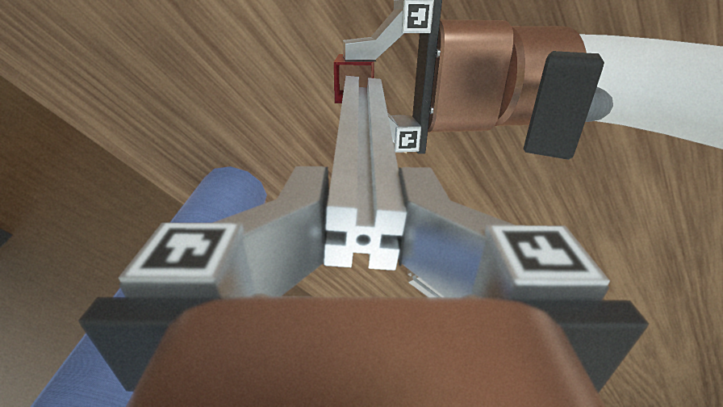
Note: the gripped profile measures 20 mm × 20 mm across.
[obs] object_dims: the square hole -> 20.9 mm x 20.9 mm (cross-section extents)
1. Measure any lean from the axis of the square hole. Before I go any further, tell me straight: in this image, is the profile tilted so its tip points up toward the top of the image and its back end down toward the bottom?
Yes
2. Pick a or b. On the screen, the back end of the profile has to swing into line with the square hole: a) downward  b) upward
b
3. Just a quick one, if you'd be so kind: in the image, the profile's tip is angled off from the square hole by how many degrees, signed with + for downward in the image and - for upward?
-4°
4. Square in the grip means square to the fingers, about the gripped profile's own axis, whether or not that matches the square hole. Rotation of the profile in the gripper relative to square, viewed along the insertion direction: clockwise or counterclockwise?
Clockwise
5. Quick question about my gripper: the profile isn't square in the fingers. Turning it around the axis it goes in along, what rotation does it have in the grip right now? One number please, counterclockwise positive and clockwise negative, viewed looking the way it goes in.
-5°
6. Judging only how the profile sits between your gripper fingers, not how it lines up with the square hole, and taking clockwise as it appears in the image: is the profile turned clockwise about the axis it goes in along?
Yes
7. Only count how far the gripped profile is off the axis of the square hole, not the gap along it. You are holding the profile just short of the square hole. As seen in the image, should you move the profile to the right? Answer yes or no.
No
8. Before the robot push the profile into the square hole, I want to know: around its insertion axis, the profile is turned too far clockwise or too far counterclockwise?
Too far clockwise
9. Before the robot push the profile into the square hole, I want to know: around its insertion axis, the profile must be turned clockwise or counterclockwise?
Counterclockwise
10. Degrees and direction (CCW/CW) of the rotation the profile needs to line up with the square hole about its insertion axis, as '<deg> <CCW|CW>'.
5 CCW
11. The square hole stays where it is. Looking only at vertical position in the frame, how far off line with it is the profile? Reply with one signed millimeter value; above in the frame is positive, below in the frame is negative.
-4 mm
